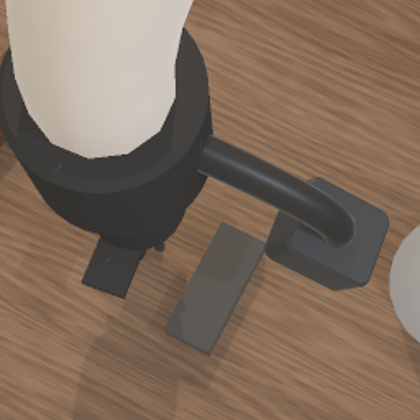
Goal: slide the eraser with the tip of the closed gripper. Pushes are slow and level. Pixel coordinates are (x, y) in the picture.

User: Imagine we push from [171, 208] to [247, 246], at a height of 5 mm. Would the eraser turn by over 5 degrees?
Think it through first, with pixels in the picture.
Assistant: In the picture, it goes mostly right.
The center of mass is at [215, 288].
The push's line passes above the center of mass.
Pushing right, above the center of mass, turns it clockwise.
Answer: Yes.
